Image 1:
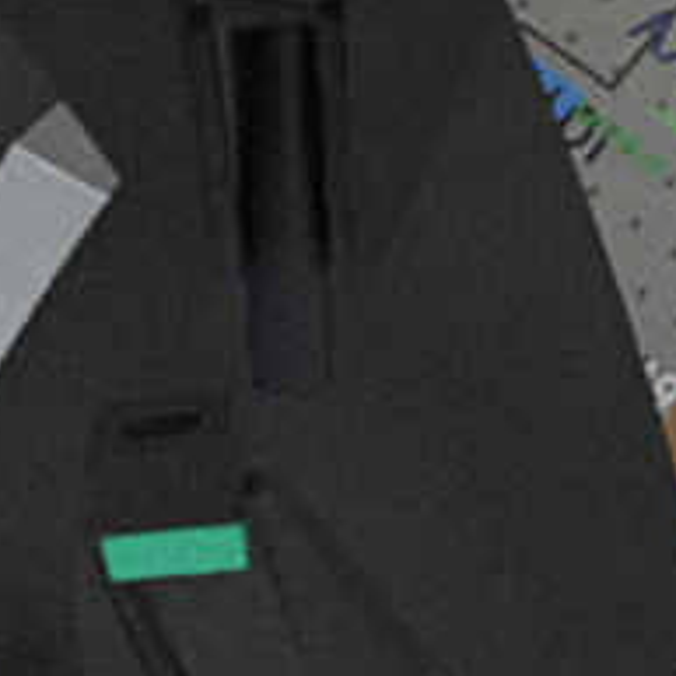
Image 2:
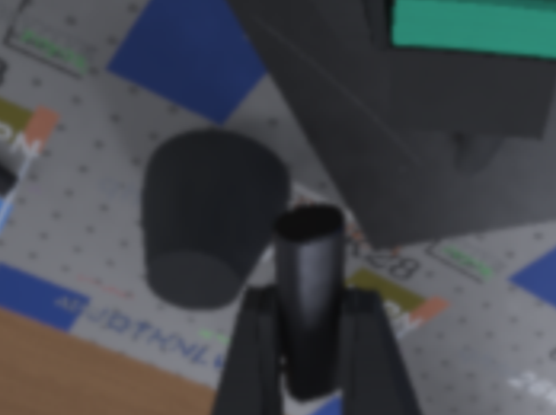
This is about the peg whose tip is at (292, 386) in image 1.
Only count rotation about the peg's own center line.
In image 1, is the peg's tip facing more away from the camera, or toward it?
Away
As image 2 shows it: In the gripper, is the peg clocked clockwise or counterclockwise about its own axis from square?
Counterclockwise
